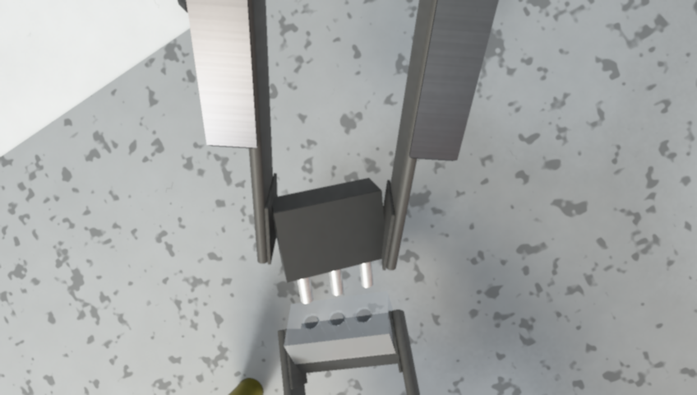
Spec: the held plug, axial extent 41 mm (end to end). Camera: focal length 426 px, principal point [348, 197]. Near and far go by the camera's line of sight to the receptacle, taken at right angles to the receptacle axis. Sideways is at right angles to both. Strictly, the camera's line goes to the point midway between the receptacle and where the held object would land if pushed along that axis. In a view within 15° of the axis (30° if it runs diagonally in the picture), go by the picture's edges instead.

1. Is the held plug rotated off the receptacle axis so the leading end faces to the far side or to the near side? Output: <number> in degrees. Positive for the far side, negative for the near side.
-10
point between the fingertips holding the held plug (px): [328, 247]
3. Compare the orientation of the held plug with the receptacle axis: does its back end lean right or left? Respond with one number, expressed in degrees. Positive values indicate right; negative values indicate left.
13
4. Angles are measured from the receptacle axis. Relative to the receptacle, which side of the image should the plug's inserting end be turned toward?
Right
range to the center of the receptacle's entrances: 19.5 cm
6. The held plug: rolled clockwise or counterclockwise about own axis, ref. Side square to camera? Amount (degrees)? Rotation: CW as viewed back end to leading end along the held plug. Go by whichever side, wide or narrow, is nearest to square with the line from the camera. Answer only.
11° counterclockwise
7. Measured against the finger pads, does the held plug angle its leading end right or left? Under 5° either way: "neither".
right
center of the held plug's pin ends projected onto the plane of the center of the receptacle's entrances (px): [354, 332]
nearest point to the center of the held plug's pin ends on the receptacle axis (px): [318, 277]
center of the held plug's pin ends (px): [337, 291]
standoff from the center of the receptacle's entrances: 27 mm
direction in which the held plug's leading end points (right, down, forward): [0.10, 0.91, 0.41]
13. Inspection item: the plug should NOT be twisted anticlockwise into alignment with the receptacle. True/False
True
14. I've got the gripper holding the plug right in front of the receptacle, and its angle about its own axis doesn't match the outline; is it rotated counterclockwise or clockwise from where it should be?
It's rotated 21° counterclockwise from where it should be.
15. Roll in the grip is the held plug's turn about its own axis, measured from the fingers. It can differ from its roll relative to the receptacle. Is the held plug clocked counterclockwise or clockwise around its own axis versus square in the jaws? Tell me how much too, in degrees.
16° counterclockwise
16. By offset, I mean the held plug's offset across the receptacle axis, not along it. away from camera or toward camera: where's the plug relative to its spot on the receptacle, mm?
toward camera, 11 mm
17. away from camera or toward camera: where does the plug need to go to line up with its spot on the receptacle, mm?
away from camera, 11 mm
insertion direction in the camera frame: [0.25, 0.76, 0.60]
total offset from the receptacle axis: 12 mm
